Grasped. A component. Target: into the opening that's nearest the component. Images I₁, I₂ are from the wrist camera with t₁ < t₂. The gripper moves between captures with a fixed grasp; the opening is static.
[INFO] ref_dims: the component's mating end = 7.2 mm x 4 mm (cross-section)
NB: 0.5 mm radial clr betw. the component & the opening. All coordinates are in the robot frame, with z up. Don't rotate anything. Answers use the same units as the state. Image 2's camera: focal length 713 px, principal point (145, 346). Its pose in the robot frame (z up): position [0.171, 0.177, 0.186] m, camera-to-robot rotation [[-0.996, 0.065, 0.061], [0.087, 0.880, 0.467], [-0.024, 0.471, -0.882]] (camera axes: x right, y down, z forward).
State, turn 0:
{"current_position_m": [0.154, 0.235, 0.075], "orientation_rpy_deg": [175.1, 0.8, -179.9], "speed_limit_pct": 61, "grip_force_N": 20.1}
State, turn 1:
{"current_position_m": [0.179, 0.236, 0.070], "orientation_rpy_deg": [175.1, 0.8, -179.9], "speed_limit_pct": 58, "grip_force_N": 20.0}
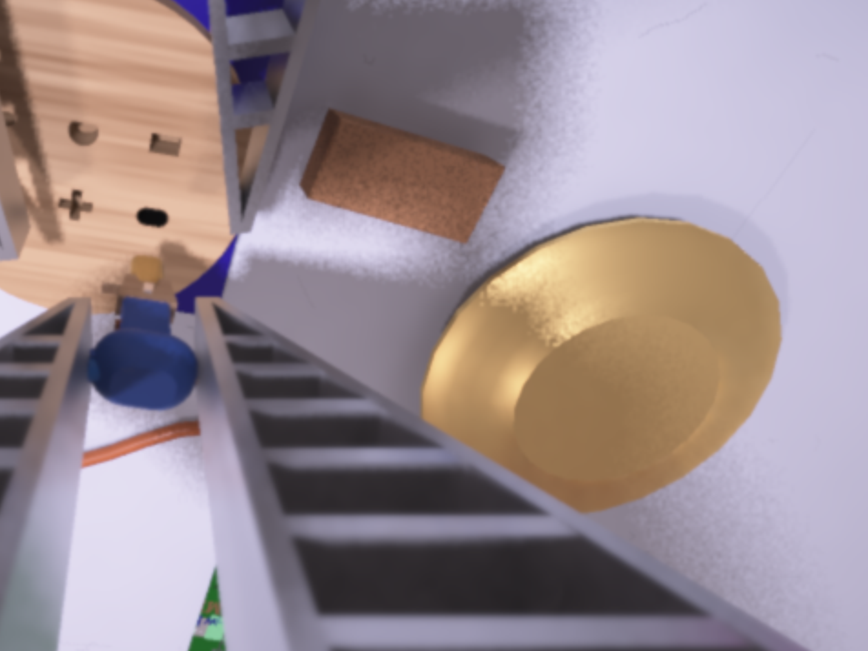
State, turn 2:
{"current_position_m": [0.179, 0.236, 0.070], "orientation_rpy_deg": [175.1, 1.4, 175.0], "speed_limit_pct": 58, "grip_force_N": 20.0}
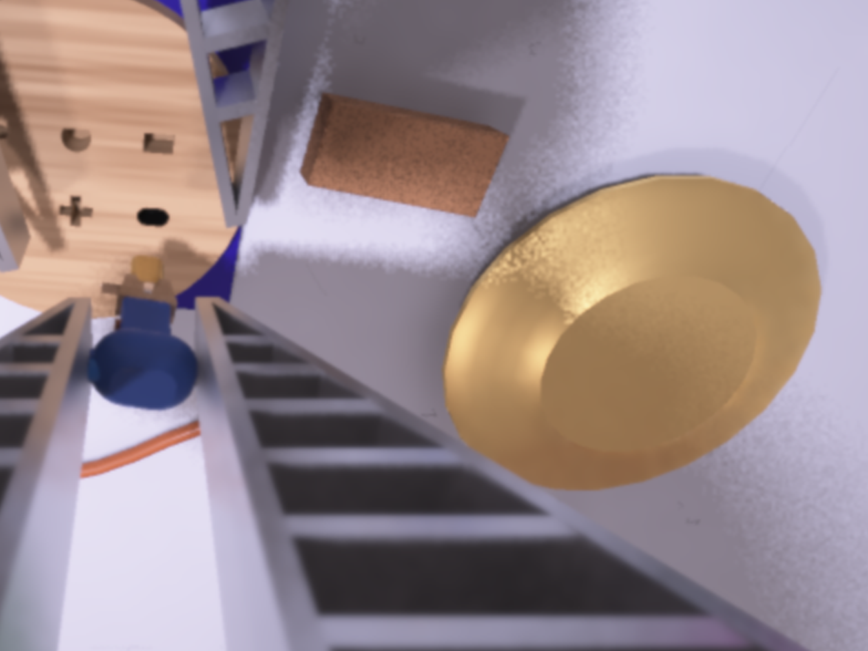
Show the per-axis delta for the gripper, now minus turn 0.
[0.025, 0.001, -0.005]
